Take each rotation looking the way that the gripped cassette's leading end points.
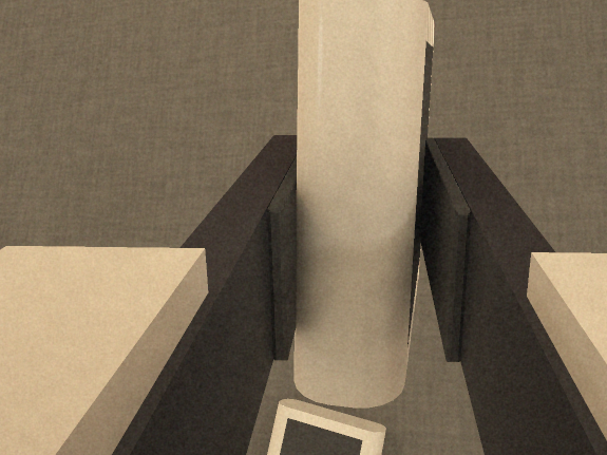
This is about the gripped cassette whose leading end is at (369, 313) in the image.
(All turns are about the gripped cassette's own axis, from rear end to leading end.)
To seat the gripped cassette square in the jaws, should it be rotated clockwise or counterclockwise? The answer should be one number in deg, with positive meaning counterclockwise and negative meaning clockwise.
8
